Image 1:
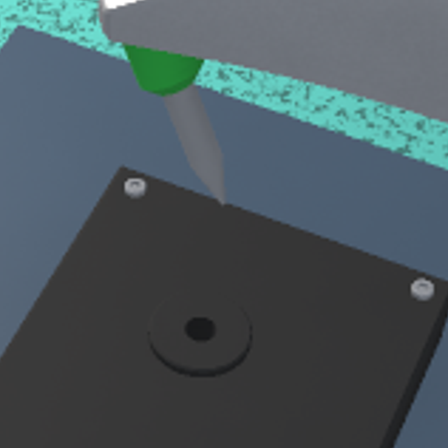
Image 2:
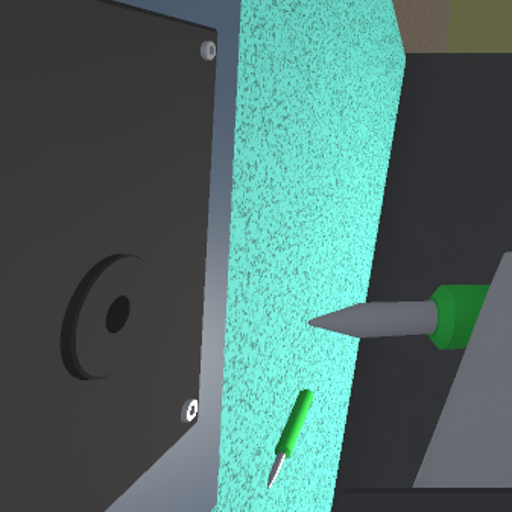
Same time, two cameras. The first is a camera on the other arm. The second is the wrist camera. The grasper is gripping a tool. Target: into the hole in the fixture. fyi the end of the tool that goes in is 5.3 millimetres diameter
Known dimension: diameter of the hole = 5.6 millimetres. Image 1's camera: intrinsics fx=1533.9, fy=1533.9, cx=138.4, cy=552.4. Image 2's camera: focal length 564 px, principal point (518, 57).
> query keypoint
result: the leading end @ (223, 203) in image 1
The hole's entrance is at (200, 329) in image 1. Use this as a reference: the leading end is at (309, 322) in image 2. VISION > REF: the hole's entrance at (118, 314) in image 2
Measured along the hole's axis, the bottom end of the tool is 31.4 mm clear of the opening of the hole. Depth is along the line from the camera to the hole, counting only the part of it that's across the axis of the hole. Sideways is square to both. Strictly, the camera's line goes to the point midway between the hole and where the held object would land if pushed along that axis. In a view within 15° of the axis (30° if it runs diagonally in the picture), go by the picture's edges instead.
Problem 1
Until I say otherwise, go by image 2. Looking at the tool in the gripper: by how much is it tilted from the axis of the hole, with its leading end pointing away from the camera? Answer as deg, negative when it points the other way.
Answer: -31
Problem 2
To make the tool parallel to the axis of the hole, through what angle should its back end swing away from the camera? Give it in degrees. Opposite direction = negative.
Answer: -31
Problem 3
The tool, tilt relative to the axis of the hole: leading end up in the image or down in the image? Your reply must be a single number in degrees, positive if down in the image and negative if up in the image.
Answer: 2
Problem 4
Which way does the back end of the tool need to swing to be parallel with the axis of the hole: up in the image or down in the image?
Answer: down
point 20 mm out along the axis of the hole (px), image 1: (209, 252)
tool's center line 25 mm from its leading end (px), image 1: (167, 60)
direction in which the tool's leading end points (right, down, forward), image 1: [0.37, 0.73, 0.58]
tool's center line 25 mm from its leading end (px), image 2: (451, 316)
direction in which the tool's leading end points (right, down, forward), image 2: [-0.85, -0.18, -0.49]
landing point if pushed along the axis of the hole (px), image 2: (112, 322)
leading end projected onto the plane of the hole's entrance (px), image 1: (208, 328)
